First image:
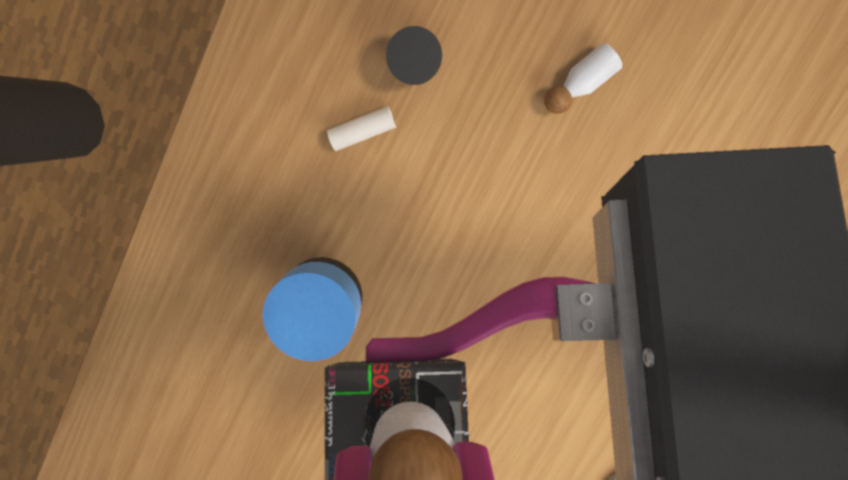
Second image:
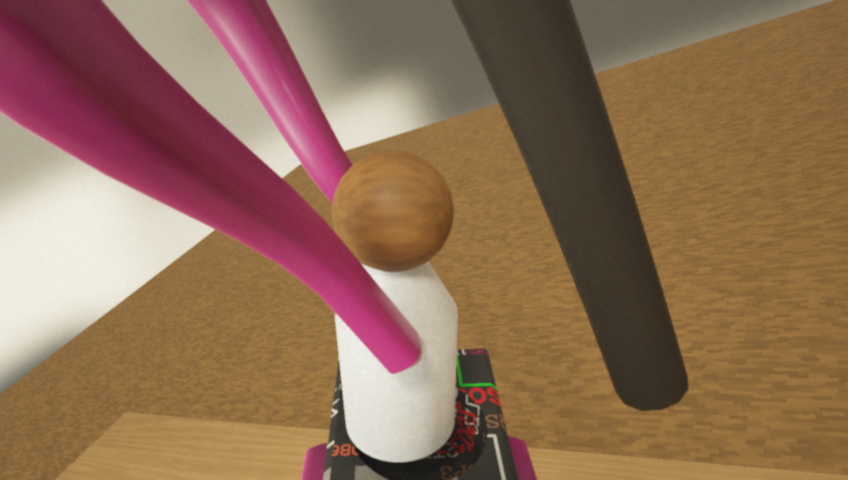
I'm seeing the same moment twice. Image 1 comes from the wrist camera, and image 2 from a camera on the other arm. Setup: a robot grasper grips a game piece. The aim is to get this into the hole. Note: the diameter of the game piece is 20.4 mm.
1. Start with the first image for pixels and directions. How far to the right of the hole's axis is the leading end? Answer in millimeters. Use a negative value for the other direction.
+0.3
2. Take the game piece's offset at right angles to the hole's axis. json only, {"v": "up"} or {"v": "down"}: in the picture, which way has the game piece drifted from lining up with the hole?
{"v": "down"}
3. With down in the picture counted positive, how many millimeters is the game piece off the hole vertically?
3.6 mm
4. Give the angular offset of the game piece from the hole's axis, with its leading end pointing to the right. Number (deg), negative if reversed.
0
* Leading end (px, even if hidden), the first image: [410, 440]
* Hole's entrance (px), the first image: [409, 425]
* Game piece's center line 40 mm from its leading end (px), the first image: [414, 473]
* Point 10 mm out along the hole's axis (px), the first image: [409, 430]
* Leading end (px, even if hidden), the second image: [400, 419]
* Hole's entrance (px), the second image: [419, 426]
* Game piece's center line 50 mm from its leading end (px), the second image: [391, 170]
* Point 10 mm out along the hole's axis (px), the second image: [419, 387]
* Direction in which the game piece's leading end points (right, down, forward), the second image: [0.01, 0.88, 0.48]
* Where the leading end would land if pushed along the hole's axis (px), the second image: [400, 428]
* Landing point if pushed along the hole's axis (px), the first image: [410, 438]
